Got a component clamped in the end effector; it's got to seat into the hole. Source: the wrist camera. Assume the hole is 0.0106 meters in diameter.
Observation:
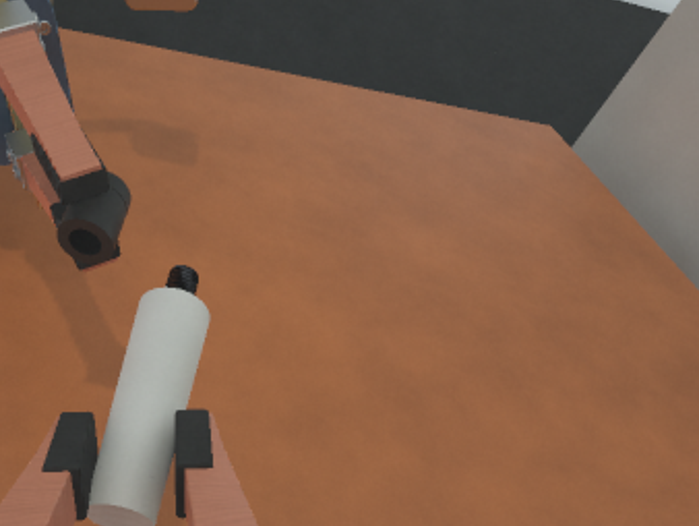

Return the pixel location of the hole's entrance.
[85, 242]
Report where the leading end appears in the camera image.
[184, 275]
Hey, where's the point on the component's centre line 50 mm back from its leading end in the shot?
[149, 405]
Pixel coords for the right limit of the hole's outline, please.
[101, 248]
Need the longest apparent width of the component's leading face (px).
30 px
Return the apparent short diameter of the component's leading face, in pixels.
21 px
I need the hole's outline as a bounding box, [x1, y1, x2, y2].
[68, 229, 101, 255]
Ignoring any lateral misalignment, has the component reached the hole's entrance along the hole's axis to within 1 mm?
Yes
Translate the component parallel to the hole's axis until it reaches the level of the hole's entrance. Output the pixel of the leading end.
[184, 274]
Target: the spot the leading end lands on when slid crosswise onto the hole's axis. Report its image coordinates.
[84, 243]
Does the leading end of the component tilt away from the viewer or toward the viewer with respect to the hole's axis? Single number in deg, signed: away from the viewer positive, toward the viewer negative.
0.0
